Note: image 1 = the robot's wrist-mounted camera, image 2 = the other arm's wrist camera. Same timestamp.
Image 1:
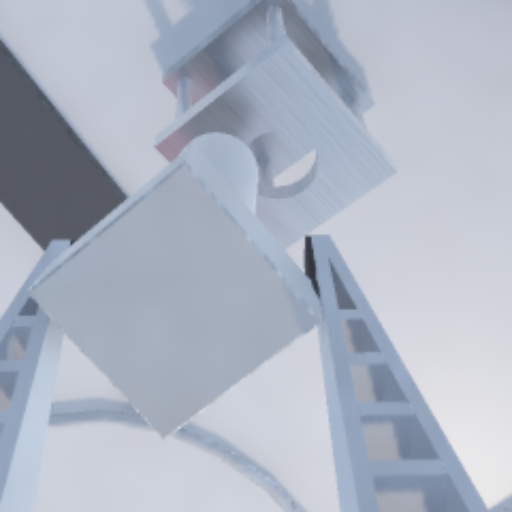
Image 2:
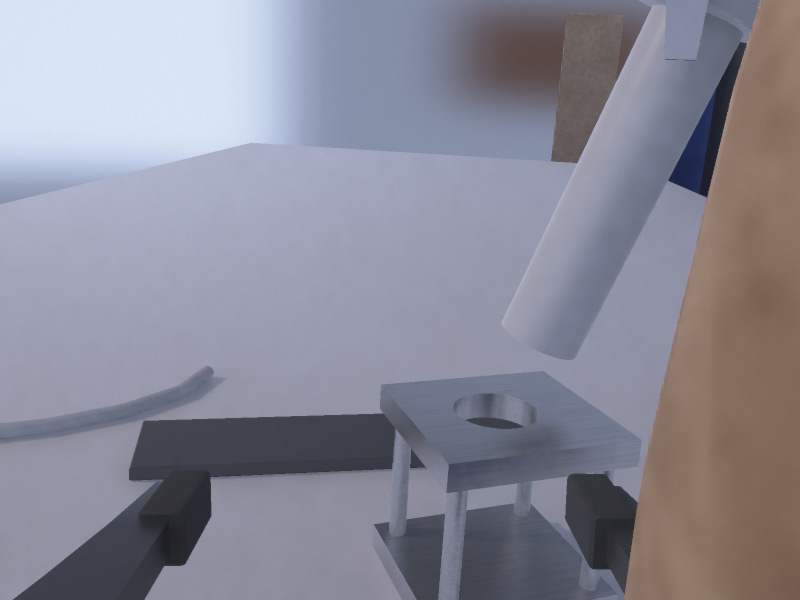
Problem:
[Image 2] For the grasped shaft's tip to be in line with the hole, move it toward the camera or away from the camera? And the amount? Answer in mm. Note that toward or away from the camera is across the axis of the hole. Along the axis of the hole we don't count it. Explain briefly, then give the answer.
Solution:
Image 2: tip at (538, 338), hole at (495, 410)
Image 1: tip at (216, 173), hole at (279, 165)
Let g be the gap along the axis, d the offset away from image 2's camera, and s the offset to the right in image 2
s ≈ 9.5 mm
In image 2 it looks 21.0 mm out along the axis: 0.92 g + 0.4 d - 0.01 s = 21.0
In image 1 it looks -17.1 mm across the axis (right is positive): -1.0 d - 0.04 s = -17.1
Solving: g = 15.7 mm, d = 16.7 mm
Answer: toward, 16.7 mm
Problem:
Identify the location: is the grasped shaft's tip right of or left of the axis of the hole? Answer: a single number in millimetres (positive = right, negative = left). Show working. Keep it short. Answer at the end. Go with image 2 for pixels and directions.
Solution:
Tip at (538, 338), hole at (495, 410)
Gap along the axis ≈ 15.8 mm
Pushed straight in, it lands at (533, 391)
Its miss has a component of 34.9 px right
Scale that way ≈ 3.69 px/mm
Offset = 34.9 / 3.69 = 9.5 mm
Answer: 9.5
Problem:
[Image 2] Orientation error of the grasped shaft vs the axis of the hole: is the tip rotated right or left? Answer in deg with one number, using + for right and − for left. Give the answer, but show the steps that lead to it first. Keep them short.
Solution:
Tip at (538, 338)
50 mm back along its center line: (621, 172)
If it were straight, that would be at (558, 156)
The difference has a component of 64.5 px right
At about 3.95 px/mm, that's 64.5 / 3.95 = 16.3 mm
Its rear end leans asin(16.3 / 50) = 19° that way, so its tip points left
Answer: -19
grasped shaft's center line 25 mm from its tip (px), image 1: (210, 193)
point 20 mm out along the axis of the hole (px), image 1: (283, 201)
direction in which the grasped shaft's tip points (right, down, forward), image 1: [0.04, -0.26, 0.96]
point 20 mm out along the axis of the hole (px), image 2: (502, 338)
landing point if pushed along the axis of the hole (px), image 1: (216, 146)
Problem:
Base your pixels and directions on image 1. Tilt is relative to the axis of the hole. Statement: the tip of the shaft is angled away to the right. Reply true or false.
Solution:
true
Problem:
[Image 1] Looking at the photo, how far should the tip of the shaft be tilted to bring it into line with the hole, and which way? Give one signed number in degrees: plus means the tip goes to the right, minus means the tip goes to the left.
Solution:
-2°
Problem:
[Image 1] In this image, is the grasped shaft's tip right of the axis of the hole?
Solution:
no
